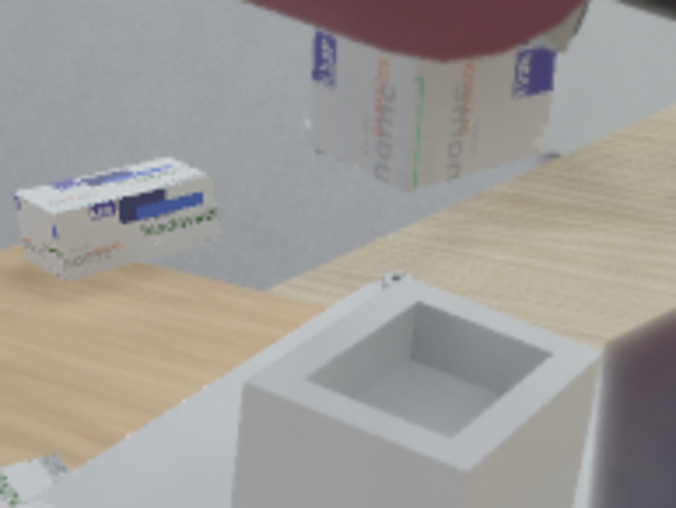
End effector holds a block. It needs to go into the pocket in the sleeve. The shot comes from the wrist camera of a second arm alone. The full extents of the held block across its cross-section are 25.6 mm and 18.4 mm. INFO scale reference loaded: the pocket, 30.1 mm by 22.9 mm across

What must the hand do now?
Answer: Tilt the block's tail end 3 degrees right, pivoting on its tip. Roll it 16 degrees counterclockwise, as seen from its tail end. Move the block 0.005 m right and 0.003 m closer to the camera. Then push it straight in.
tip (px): (429, 149)
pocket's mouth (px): (433, 365)
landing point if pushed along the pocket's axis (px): (400, 350)
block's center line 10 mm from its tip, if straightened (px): (439, 80)
